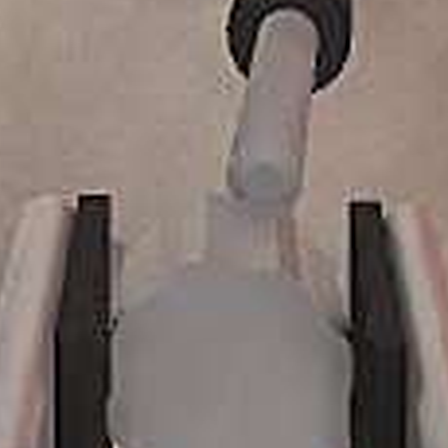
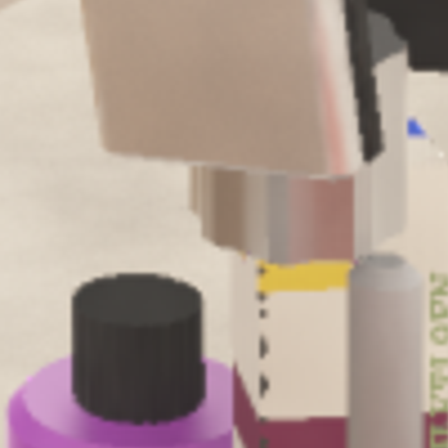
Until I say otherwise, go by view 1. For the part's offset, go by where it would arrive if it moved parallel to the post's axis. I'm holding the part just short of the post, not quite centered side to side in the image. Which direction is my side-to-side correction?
Rightward.
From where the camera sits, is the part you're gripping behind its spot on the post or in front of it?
Behind
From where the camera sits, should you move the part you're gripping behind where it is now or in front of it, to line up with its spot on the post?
In front
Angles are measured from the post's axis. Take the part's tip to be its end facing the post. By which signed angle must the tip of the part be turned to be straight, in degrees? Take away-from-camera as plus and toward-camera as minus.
-3°
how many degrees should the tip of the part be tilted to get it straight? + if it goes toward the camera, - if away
+3°
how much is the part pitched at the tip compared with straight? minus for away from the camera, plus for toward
-3°
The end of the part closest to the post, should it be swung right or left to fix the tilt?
It should be swung right.
